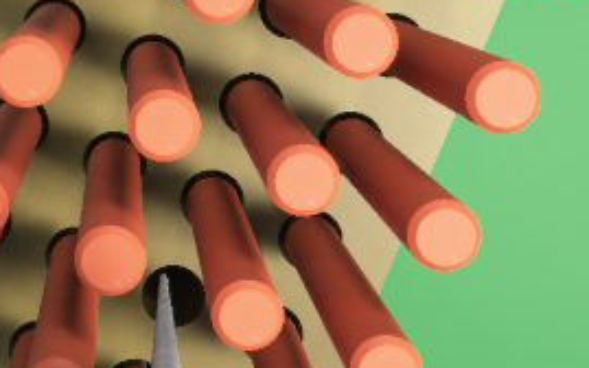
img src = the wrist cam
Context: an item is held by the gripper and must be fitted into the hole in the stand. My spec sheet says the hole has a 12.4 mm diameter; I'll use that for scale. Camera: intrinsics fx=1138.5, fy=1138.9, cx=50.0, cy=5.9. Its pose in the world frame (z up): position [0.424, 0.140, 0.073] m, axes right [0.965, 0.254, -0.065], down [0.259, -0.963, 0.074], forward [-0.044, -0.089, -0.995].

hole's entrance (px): [173, 296]
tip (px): [163, 277]
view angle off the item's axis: 24.4°
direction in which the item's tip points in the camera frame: [0.09, -0.19, 0.98]
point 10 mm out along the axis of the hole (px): [175, 313]
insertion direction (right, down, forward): [0.07, -0.07, 1.00]
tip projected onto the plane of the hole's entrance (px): [163, 274]

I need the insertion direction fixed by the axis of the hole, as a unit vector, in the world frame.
[0.00, 0.00, -1.00]

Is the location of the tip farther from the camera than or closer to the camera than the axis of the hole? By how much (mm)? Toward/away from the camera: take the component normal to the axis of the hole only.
closer, 4 mm

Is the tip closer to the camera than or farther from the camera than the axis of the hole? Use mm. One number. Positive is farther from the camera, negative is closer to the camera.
-4

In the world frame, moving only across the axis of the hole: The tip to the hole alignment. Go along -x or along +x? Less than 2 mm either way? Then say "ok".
+x

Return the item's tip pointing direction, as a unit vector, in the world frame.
[-0.01, 0.12, -0.99]

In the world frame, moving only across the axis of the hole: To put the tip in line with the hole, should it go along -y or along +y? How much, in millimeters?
-y, 4 mm

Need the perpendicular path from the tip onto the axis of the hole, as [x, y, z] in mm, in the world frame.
[3.0, -3.6, 0.0]

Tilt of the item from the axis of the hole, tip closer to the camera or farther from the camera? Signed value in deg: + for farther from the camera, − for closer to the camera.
-6.6

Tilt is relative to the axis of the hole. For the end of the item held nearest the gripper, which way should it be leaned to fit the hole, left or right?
right

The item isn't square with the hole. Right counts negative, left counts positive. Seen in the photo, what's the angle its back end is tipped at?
2.1°
